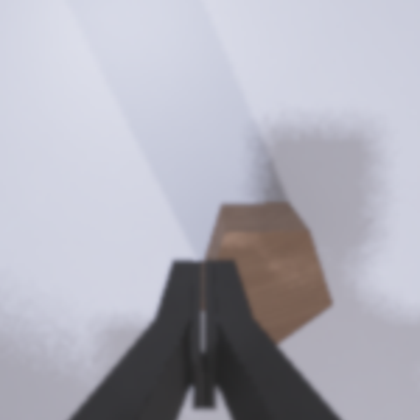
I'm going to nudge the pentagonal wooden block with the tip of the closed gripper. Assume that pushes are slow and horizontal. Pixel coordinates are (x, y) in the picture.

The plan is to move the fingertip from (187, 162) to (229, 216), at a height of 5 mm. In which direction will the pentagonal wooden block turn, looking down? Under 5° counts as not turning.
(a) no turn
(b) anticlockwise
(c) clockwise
a
